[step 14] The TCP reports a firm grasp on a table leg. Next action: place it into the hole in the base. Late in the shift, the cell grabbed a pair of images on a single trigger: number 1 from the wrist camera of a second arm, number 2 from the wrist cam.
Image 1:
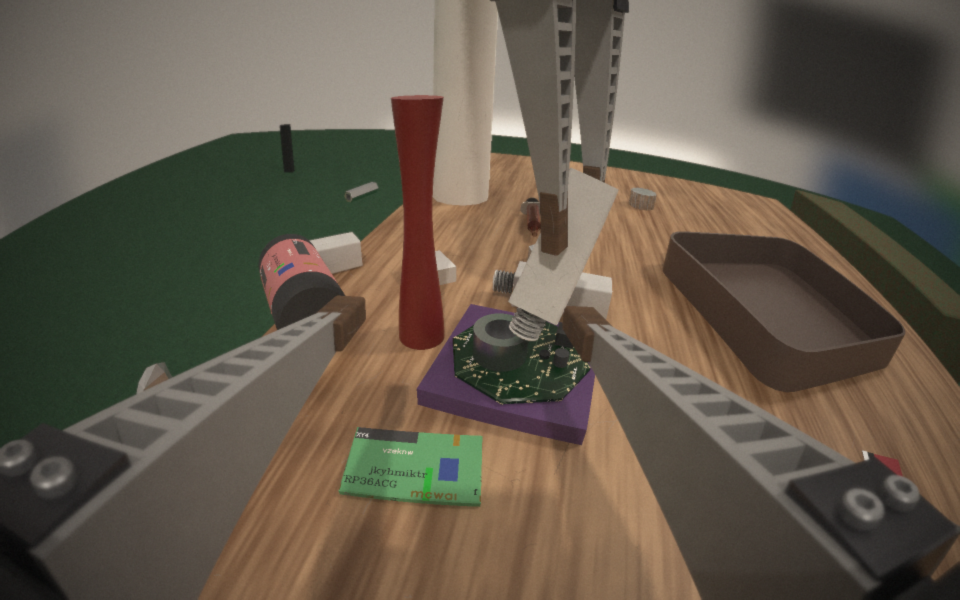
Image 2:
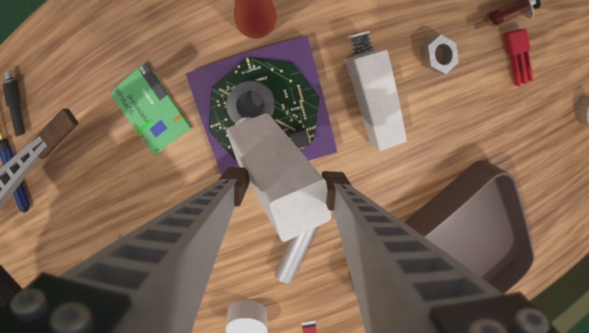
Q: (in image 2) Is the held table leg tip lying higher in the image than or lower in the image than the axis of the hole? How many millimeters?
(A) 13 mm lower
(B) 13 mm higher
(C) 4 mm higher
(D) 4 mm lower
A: A
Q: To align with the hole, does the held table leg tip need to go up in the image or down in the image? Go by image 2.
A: up
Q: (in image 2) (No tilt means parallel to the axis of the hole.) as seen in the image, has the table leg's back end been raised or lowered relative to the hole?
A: it's been lowered.
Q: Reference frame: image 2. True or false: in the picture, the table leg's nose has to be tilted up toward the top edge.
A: False
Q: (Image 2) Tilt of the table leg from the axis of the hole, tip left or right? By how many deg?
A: 18 degrees left
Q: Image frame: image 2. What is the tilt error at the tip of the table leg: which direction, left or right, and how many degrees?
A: Left, 18°
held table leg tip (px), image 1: (523, 332)
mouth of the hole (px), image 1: (501, 329)
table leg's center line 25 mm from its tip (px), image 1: (544, 287)
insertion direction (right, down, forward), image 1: [-0.04, 0.85, 0.52]
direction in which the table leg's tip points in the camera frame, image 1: [-0.36, 0.86, 0.35]
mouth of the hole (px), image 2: (250, 105)
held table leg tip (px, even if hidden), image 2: (246, 129)
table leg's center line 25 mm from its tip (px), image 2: (258, 147)
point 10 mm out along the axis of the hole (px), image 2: (249, 107)
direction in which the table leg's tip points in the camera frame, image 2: [-0.40, -0.49, 0.78]
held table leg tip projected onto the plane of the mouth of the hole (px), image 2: (246, 127)
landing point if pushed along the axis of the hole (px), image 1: (522, 341)
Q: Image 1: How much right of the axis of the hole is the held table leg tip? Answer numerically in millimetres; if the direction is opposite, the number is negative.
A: 11
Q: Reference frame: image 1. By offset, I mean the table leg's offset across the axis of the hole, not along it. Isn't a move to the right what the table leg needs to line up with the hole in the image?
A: No
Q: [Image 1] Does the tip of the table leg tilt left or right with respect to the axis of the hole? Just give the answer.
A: left
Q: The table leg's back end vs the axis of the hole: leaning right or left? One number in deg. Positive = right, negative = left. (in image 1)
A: 18
